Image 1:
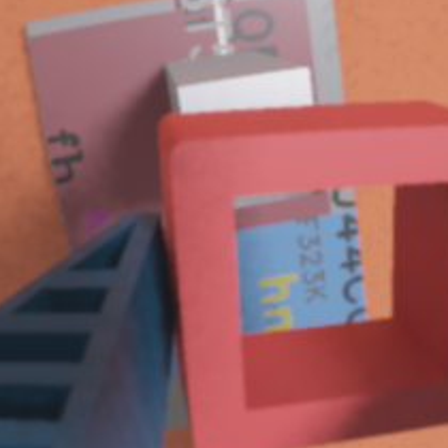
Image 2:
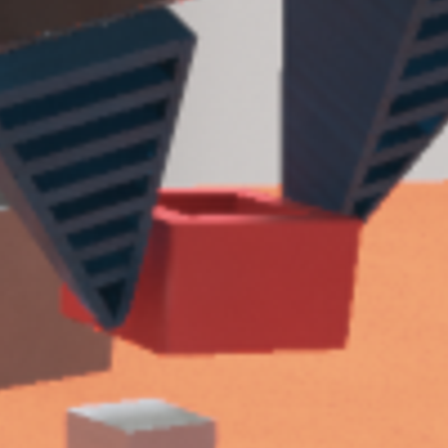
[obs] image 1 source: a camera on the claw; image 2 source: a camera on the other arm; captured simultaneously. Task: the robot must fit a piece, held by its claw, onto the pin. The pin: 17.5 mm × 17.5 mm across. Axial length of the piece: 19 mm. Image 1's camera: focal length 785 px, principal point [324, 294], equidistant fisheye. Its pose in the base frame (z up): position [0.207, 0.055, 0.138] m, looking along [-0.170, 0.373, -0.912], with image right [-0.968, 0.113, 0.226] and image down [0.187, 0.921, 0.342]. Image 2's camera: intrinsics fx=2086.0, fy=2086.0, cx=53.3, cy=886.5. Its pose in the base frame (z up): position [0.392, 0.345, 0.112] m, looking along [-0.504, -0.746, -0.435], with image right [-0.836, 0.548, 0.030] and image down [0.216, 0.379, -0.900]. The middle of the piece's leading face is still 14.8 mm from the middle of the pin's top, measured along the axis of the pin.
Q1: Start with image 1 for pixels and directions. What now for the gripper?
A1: Turn the piece 5.8° anticlockwise, as seen from its rear end. Shift the piece 4.1 mm to the left and 10.1 mm toward the top of the picture. Then slide it straight on.
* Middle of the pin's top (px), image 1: [252, 141]
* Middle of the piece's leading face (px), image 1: [305, 242]
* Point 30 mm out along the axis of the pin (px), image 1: [295, 189]
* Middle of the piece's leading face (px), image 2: [201, 331]
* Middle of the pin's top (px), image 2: [141, 414]
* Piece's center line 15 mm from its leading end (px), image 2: [210, 230]
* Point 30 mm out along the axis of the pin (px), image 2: [150, 220]
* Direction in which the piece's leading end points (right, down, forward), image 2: [-0.07, 0.90, 0.43]
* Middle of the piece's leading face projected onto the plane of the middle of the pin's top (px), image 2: [195, 426]
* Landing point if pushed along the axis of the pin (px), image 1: [283, 212]
